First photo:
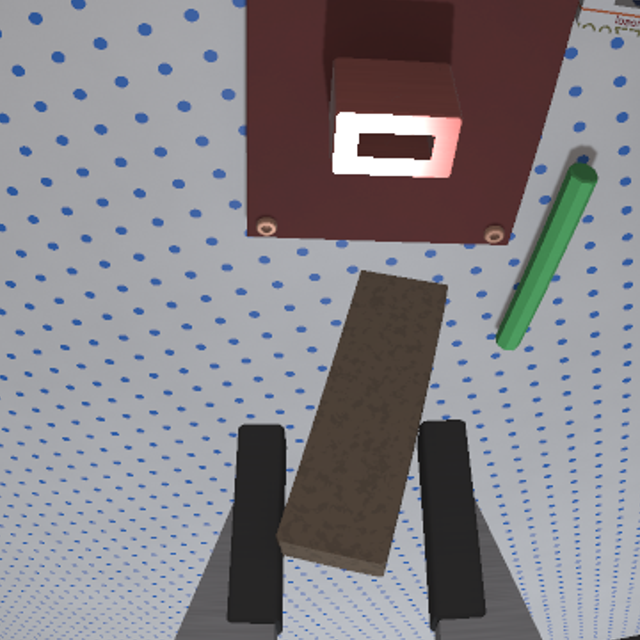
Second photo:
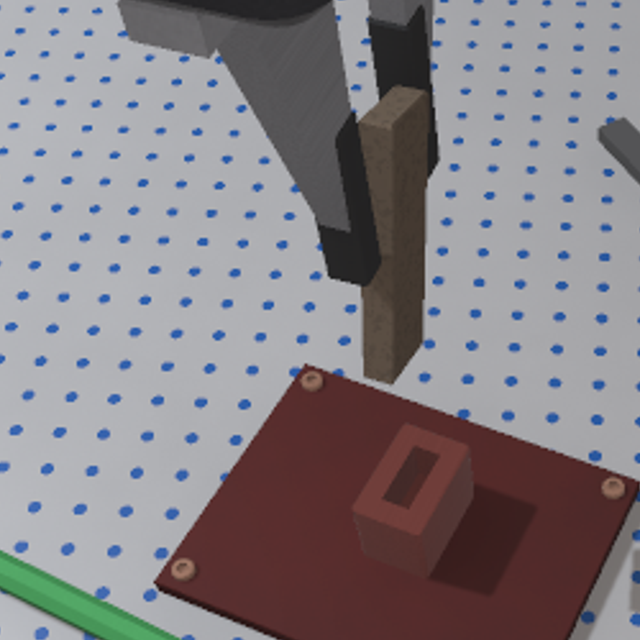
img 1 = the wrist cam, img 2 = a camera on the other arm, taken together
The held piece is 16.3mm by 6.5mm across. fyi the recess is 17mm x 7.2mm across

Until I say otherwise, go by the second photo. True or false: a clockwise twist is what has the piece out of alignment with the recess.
False
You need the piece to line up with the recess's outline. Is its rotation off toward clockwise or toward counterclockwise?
It's off toward counterclockwise.
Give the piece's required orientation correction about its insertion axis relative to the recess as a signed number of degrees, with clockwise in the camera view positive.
5°
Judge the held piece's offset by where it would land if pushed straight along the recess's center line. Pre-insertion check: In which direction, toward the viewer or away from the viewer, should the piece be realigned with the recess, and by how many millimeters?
Toward the viewer, 1 mm
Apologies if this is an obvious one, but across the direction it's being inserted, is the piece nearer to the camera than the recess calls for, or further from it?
further
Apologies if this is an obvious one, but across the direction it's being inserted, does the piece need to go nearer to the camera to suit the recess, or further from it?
nearer
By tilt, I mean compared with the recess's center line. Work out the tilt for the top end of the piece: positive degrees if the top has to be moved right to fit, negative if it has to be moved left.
-8°
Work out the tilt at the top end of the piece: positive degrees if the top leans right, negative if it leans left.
+8°
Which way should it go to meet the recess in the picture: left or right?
Left
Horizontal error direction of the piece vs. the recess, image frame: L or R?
R
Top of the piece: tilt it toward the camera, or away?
Toward
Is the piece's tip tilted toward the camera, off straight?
Yes.
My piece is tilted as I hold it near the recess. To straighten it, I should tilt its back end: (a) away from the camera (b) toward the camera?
b
